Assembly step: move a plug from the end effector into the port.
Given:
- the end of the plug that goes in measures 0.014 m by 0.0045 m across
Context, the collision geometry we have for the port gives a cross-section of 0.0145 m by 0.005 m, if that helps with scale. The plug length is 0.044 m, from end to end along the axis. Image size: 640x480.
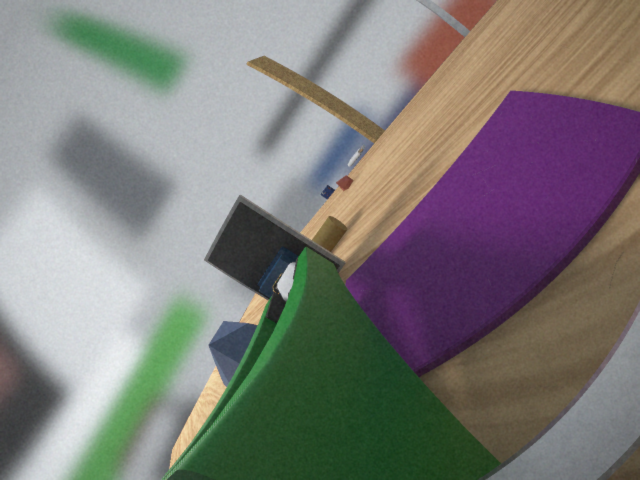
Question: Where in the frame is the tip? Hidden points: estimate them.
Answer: (286, 275)
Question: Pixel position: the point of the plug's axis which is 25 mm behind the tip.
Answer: (292, 281)
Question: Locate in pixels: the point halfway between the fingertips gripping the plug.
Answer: (298, 284)
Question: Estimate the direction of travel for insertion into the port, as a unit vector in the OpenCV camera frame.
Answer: [0.00, -0.24, 0.97]
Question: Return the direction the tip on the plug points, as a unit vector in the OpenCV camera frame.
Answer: [-0.21, 0.05, 0.98]
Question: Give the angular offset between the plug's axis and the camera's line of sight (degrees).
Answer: 9°
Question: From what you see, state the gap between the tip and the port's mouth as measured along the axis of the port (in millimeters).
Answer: 3.4 mm
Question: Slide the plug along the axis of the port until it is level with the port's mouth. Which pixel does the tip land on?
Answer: (287, 272)
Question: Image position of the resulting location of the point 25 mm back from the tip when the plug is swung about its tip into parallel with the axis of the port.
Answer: (282, 295)
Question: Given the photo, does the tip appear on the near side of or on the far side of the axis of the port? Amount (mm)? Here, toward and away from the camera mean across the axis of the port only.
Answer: Near side, 7.4 mm
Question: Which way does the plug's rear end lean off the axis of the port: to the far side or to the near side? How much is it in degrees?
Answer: Near side, 19°
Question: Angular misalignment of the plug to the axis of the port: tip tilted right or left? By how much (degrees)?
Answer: Left, 8°
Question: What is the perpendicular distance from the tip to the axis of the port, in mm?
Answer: 7.8 mm
